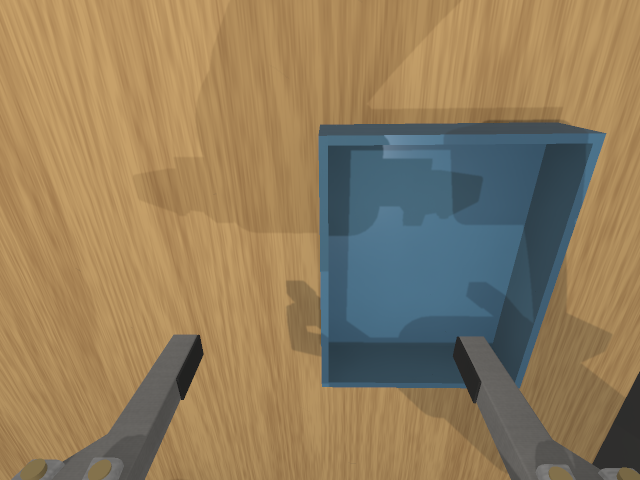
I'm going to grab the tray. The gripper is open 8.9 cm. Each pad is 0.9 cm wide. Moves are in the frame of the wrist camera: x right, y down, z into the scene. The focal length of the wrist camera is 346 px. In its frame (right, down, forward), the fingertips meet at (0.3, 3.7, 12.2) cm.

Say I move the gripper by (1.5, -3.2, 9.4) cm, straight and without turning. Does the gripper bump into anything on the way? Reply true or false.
true

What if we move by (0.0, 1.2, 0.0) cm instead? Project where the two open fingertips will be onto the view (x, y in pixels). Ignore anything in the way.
(202, 377) and (454, 379)

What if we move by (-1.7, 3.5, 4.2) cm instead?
(197, 391) and (384, 393)

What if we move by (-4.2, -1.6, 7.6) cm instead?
(173, 276) and (328, 276)

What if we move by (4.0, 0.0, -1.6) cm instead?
(313, 360) and (606, 362)
